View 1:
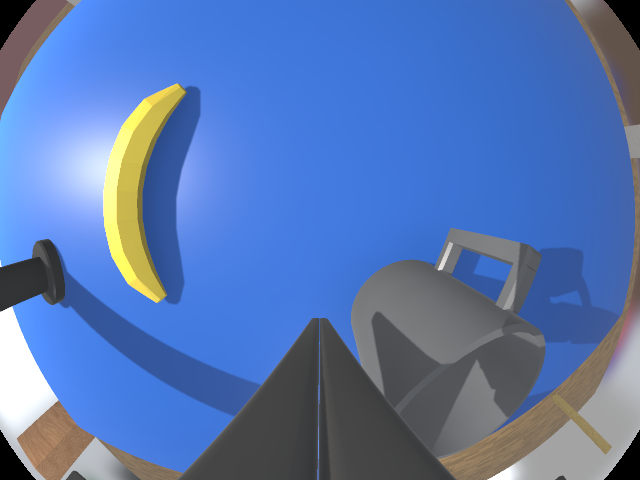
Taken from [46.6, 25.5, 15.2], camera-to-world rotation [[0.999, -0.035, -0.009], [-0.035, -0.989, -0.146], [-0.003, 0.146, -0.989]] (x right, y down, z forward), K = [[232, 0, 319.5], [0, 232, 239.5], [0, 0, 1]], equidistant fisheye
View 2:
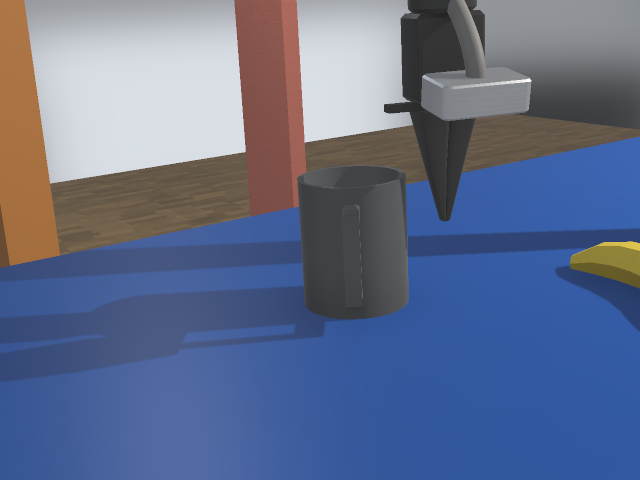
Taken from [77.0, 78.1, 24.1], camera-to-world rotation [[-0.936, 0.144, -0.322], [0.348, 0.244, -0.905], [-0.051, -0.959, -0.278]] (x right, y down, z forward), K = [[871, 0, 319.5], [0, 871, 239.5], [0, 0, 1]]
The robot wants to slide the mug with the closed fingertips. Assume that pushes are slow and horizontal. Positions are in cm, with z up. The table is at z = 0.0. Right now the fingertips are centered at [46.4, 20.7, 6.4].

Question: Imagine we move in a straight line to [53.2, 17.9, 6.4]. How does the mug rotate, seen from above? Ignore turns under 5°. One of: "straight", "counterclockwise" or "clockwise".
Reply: straight

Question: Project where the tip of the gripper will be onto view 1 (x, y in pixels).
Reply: [452, 354]

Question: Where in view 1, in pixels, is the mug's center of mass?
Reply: [432, 334]

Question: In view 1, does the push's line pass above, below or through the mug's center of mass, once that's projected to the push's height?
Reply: Through it
